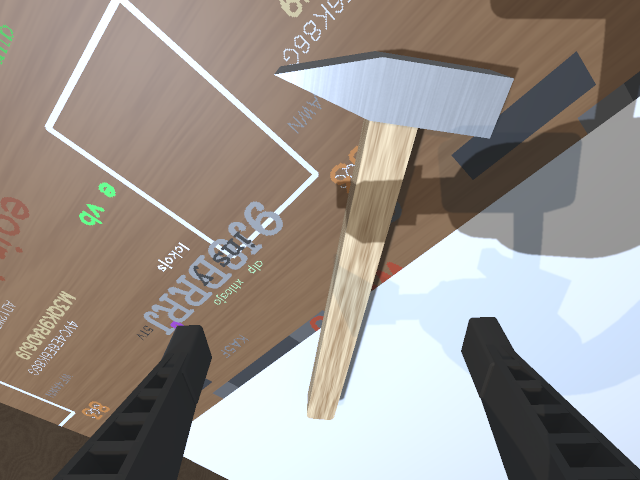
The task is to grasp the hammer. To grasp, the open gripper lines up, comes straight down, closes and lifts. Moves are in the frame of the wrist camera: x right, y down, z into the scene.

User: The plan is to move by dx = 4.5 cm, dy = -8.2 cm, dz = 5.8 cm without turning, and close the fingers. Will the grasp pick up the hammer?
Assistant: Yes

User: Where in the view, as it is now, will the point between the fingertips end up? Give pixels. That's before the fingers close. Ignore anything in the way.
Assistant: (425, 132)

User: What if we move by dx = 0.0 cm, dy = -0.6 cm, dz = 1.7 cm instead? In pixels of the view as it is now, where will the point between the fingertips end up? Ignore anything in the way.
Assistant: (332, 309)

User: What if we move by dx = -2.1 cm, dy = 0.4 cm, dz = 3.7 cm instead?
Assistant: (281, 324)

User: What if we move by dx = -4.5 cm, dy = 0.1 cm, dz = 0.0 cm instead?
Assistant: (190, 341)

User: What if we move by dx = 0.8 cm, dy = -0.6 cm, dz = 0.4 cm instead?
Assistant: (357, 317)
